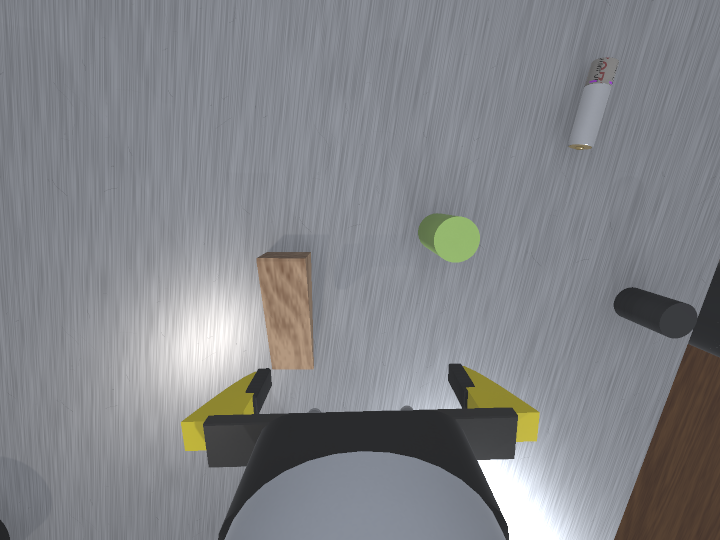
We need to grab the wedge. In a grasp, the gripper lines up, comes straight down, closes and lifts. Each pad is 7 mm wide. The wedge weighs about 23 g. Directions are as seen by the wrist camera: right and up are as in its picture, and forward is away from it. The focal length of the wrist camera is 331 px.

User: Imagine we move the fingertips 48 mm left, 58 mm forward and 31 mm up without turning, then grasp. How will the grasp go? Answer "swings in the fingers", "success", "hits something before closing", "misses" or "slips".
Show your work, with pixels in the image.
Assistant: Open fingertips: (225, 305) and (357, 301)
Their height above the table: 8 mm
Way in: clear.
The fingers overlap it by 10 mm from their tips.
Width at the pads: 30 mm
Once gripped, the pads press on it head-on.
Weight: about 23 g
Center of mass: (288, 300), 3 mm horizontally from the middle of where it's gripped
The pads can hold that.
Answer: success
